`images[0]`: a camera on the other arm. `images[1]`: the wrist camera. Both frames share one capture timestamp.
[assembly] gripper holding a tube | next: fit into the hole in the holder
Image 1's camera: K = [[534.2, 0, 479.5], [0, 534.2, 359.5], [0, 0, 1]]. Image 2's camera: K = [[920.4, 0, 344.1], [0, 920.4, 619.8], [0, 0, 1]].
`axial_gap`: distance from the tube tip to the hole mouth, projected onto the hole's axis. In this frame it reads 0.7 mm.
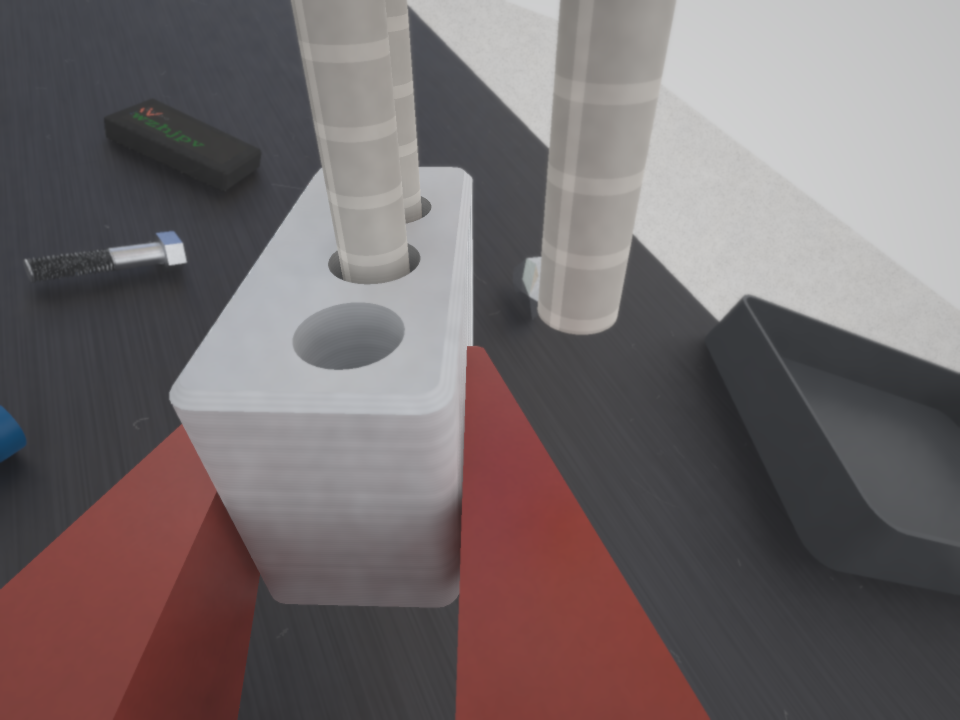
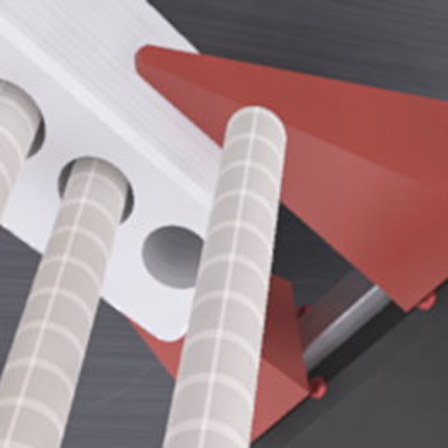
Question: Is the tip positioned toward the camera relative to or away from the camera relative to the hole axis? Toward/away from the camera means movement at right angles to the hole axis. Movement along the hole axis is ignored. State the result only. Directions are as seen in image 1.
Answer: away
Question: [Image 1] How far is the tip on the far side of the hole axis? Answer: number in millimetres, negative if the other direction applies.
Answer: 3
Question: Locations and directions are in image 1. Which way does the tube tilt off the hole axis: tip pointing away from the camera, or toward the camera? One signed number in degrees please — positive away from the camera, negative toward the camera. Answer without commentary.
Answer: -0.9
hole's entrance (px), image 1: [349, 333]
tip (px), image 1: [577, 310]
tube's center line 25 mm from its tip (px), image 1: [607, 76]
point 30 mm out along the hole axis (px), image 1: [290, 26]
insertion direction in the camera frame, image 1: [-0.01, 0.76, 0.65]
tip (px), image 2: [256, 137]
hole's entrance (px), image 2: [177, 258]
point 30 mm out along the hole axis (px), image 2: [156, 368]
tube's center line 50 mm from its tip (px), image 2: [224, 335]
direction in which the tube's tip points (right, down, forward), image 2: [0.02, -0.81, 0.59]
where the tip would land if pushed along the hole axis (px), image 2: [256, 134]
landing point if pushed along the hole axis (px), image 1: [576, 315]
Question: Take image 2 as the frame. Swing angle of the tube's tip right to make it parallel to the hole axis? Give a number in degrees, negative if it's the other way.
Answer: -1.1
